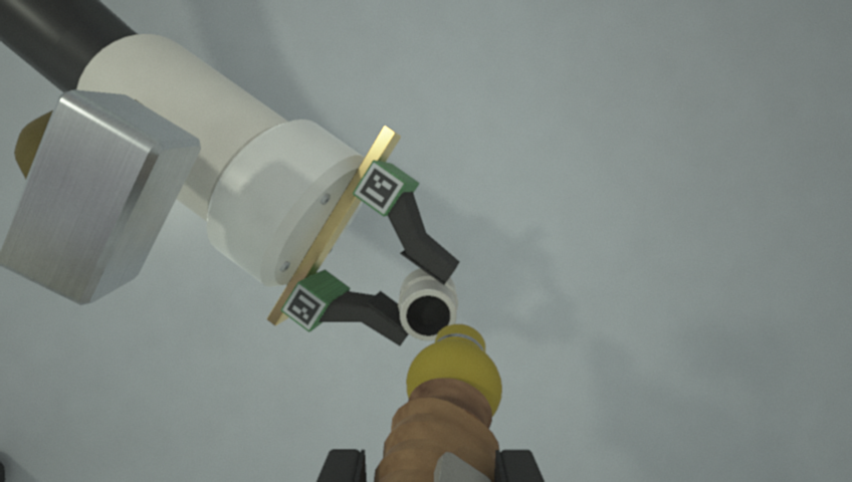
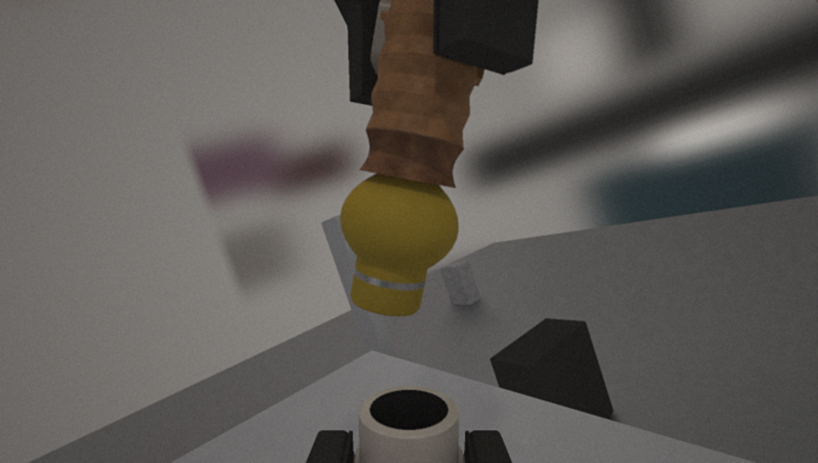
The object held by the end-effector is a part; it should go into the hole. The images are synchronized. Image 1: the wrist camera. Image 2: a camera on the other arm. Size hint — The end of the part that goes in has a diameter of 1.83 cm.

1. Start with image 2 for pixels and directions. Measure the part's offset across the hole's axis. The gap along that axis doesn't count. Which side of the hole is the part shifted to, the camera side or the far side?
The far side, 9.7 mm.

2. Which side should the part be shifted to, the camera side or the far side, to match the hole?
The camera side, 9.7 mm.

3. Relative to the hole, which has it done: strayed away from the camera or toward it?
away

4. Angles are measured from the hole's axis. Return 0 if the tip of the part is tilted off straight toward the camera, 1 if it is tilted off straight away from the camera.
1

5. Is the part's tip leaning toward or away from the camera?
It's leaning away from the camera.

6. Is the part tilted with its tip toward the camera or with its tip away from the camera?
It's tilted 6° with its tip away from the camera.

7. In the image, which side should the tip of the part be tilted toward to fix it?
Right

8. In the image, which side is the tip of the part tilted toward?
Left

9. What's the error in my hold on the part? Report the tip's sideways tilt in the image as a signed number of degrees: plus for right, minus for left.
-10°

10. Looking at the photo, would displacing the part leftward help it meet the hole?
No
